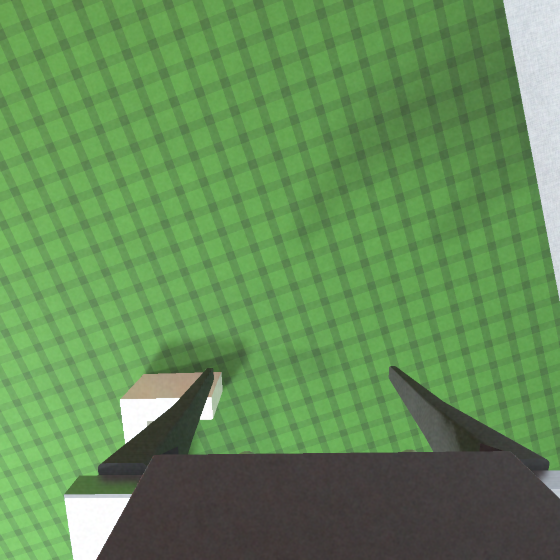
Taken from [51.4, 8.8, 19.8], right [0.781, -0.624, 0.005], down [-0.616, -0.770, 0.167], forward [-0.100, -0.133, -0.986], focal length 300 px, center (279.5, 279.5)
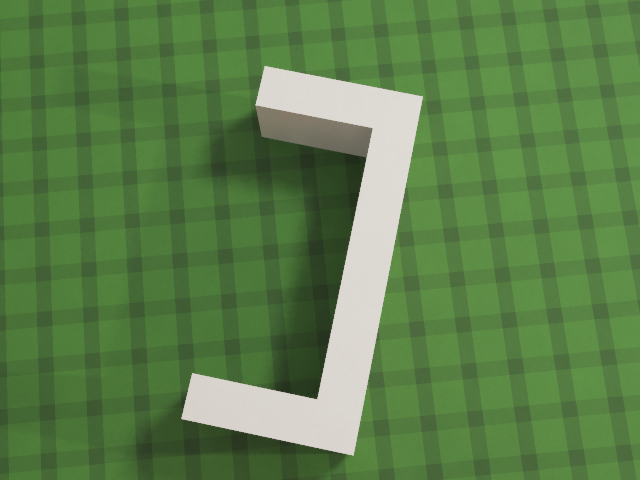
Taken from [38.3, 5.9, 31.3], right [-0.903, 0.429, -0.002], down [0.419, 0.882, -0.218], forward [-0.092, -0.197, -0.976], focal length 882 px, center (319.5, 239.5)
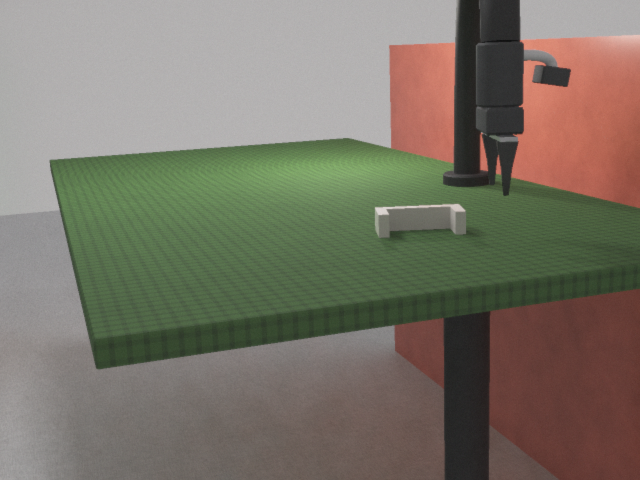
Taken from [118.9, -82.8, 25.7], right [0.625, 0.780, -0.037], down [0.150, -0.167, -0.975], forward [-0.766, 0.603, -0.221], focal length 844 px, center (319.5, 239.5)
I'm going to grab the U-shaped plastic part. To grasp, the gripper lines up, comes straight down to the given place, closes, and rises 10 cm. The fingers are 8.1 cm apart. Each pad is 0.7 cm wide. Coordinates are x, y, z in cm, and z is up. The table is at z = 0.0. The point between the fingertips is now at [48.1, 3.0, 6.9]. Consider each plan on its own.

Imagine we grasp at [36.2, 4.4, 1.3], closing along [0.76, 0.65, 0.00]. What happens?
It slips out as the fingers close.

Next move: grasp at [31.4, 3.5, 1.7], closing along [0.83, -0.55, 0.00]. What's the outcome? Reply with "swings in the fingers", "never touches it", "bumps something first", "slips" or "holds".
bumps something first

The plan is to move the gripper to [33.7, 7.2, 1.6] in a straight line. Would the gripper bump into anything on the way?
Yes.

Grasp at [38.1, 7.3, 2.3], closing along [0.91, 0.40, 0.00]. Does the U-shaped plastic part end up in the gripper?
No

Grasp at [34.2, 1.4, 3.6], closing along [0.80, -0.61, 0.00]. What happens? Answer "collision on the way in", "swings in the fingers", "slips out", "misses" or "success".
misses

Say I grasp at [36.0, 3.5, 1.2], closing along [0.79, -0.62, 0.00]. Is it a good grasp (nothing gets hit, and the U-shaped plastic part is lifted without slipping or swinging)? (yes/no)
yes

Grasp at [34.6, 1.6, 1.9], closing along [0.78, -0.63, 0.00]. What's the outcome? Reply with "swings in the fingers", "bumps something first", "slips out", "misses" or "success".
success

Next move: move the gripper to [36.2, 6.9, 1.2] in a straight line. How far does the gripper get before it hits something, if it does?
About 10.8 cm

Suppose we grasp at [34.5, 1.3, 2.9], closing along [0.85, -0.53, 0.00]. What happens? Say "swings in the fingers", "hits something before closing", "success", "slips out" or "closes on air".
success

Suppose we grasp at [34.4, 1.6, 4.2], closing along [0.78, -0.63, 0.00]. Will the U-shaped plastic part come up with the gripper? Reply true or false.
false
